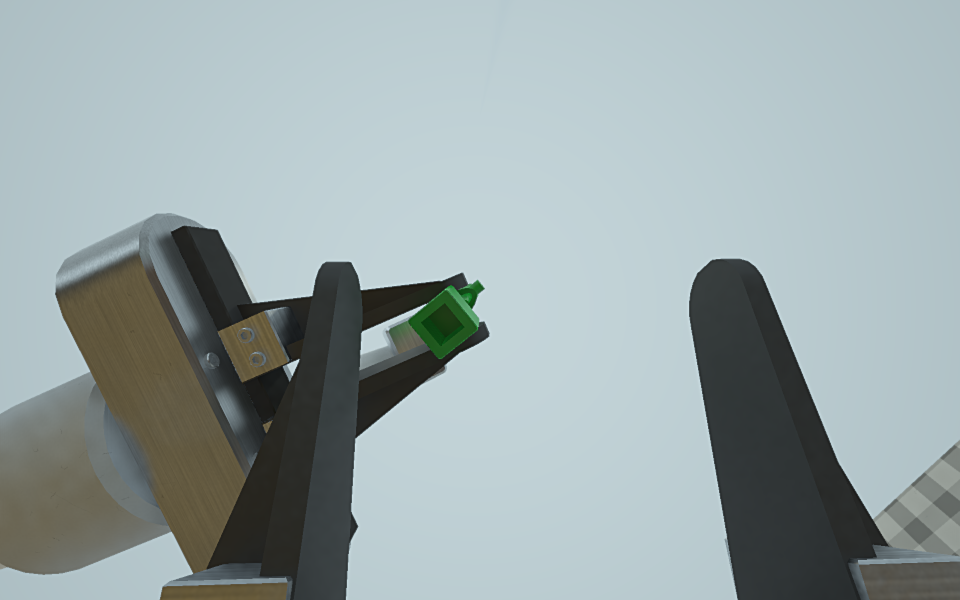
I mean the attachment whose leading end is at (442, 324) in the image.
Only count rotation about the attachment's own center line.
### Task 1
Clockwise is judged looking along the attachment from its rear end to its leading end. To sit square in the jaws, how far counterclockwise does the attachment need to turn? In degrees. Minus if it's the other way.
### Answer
+16
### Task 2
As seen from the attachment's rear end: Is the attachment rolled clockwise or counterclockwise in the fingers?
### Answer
Clockwise
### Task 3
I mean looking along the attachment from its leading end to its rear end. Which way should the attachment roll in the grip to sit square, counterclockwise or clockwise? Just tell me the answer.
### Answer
Clockwise
